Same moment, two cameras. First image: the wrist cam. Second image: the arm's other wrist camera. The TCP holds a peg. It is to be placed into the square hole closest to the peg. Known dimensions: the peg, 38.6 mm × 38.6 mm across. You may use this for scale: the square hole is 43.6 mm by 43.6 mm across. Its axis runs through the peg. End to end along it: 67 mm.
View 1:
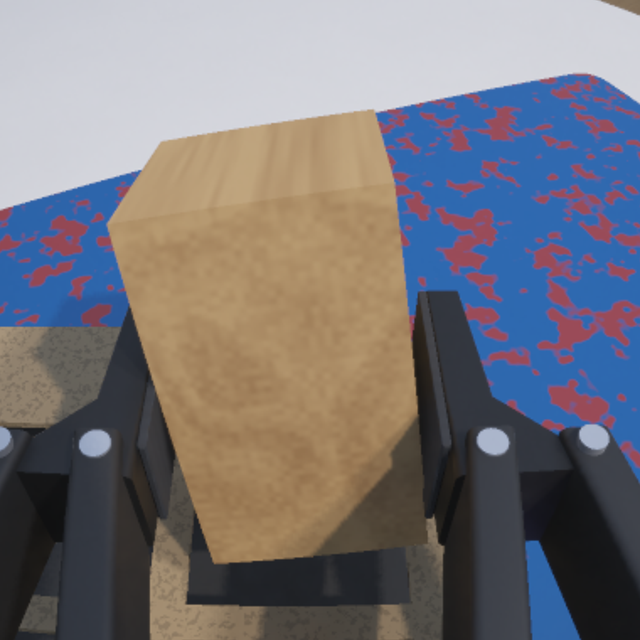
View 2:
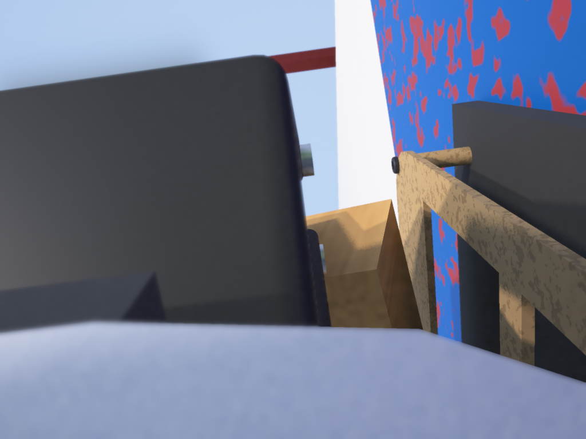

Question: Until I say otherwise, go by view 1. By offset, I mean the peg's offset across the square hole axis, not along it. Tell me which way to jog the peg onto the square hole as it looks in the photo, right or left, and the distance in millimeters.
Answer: Left, 4.4 millimeters

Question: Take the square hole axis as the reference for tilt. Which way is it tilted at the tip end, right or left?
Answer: right

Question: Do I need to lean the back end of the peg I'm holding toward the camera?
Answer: Yes.
